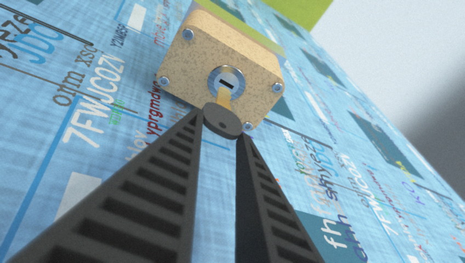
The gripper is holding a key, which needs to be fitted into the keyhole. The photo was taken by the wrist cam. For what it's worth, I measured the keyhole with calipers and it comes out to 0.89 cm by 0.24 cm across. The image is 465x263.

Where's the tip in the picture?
(225, 89)

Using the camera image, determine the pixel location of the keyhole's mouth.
(226, 84)

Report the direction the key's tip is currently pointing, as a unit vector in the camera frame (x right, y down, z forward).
[0.04, -0.55, 0.83]

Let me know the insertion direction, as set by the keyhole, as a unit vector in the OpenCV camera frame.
[0.04, -0.55, 0.83]

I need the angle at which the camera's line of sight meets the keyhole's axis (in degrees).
25

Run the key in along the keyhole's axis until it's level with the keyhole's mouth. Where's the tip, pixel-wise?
(226, 84)

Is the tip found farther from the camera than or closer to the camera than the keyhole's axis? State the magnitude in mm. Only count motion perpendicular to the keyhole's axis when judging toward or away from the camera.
0 mm

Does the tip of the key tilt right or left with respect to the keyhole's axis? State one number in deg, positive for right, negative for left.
0
